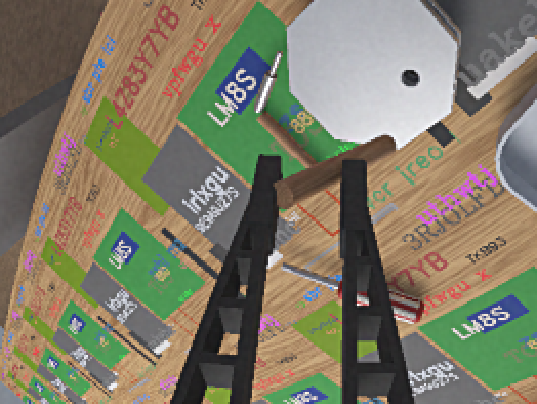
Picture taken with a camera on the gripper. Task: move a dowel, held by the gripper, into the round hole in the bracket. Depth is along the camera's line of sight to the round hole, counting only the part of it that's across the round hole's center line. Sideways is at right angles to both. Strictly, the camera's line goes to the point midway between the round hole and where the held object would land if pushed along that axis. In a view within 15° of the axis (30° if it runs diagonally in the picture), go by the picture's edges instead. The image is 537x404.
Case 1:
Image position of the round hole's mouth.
[410, 78]
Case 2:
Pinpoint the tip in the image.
[386, 145]
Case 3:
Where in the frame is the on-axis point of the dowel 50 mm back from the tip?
[308, 182]
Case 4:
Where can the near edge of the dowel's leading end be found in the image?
[391, 136]
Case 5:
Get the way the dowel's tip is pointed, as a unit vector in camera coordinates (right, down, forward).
[0.59, -0.30, 0.75]
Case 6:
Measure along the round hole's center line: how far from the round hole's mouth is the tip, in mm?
Can't tell exactly at this size: roughly 70 to 98 mm. A closer look would settle it.
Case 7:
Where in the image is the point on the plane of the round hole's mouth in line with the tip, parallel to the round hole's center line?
[419, 75]
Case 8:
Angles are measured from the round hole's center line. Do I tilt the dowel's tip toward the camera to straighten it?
Yes.
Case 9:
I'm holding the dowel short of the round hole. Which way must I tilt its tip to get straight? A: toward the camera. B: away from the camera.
A
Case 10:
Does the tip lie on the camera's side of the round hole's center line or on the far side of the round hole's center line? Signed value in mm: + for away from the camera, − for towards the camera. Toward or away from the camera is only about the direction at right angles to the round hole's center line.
-4.2
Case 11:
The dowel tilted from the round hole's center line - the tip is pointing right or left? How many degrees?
right, 21 degrees
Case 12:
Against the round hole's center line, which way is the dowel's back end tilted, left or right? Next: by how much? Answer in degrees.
left, 21 degrees
